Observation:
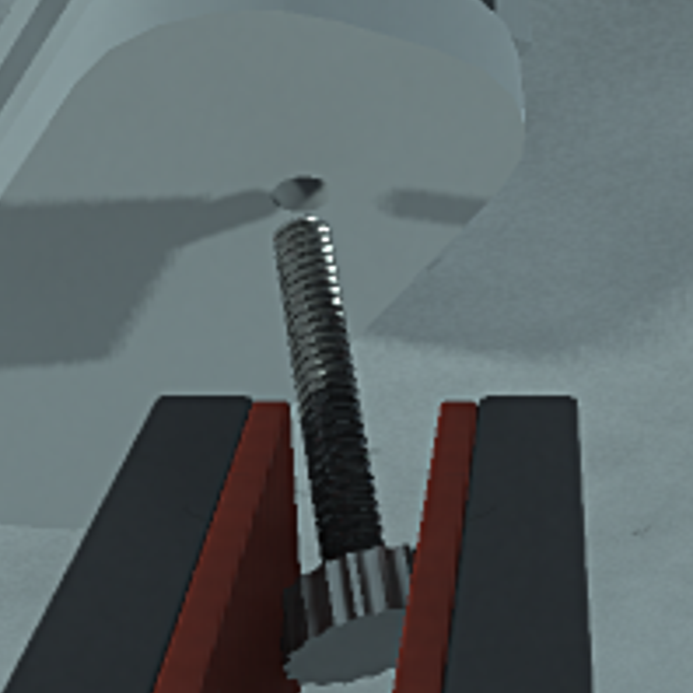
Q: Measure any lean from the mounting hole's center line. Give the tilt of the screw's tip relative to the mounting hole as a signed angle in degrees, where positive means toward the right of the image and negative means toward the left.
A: -9.2°
